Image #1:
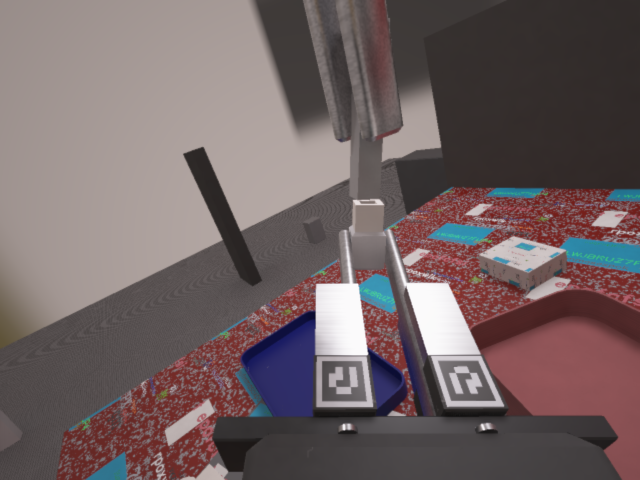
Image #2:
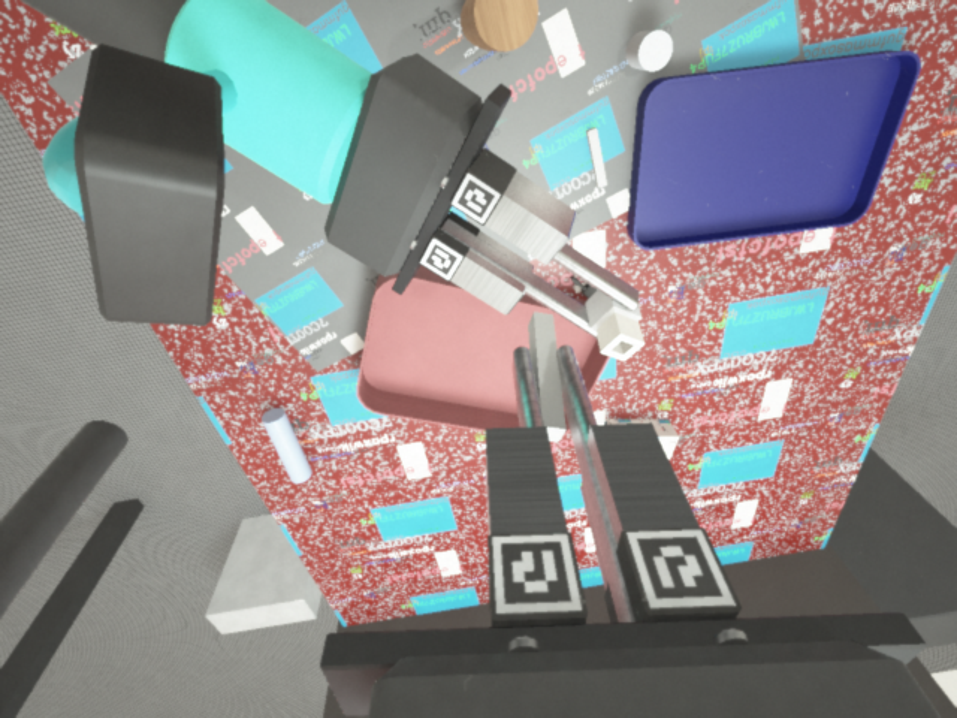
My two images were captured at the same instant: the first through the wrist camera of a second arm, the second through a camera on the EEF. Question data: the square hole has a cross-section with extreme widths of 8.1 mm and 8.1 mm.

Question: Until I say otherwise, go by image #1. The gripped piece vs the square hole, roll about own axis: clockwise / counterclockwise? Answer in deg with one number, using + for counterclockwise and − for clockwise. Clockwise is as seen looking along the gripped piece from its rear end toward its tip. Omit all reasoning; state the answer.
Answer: 15
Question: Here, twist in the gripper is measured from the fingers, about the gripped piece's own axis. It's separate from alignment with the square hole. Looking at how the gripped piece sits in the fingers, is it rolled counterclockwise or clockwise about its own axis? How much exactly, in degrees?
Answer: 13° clockwise
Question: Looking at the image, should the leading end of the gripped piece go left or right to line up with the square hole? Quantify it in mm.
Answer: 1.6 mm right
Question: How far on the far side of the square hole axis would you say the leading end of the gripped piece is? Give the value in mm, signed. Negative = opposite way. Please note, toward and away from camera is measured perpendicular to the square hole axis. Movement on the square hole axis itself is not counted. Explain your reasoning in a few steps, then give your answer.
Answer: Image #1: tip at (364, 197), square hole at (368, 202)
Image #2: tip at (540, 320), square hole at (622, 347)
Let g be the gap along the axis, d the offset away from image #1's camera, and s the offset to the right in image #1
s ≈ -1.6 mm
In image #1 it looks 1.6 mm out along the axis: 0.98 g + 0.19 d = 1.6
In image #2 it looks -26.1 mm across the axis (right is positive): 0.54 d - 0.84 s = -26.1
Solving: g = 11.5 mm, d = -50.8 mm
=> -50.8
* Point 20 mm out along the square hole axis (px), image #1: (369, 160)
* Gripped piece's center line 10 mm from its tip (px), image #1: (365, 166)
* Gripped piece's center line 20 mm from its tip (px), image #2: (543, 361)
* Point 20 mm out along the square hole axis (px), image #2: (632, 384)
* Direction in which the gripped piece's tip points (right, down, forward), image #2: [0.02, -0.77, 0.64]
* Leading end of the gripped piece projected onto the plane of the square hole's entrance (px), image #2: (537, 298)
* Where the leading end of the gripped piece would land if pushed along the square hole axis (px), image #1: (362, 230)
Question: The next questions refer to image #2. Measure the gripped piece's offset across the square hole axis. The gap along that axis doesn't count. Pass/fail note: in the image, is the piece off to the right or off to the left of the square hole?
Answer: Off to the left
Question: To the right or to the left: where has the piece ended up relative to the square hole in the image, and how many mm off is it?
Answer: To the left, 29.8 mm
